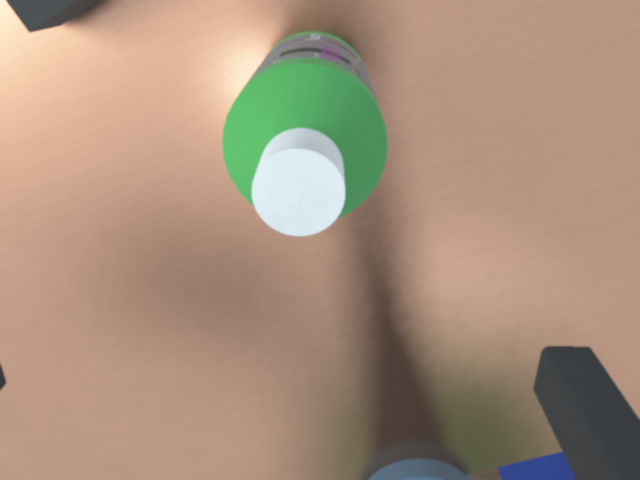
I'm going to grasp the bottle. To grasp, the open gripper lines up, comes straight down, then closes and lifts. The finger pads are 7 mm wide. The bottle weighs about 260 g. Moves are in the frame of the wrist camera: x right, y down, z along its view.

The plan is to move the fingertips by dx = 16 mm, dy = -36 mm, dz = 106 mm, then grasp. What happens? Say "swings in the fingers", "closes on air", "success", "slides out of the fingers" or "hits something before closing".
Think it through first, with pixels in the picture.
Open fingertips: [213, 198] and [465, 200]
Their height above the table: 123 mm
Way in: clear.
The fingers overlap it by 29 mm from their tips.
They meet a corner or a slope.
That's too steep for friction to hold.
Answer: slides out of the fingers

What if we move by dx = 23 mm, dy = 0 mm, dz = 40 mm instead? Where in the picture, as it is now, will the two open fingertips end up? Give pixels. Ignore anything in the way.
[192, 325] and [569, 330]

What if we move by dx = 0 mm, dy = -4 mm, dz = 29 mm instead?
[76, 316] and [484, 321]

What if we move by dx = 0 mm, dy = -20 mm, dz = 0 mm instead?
[2, 243] and [536, 248]
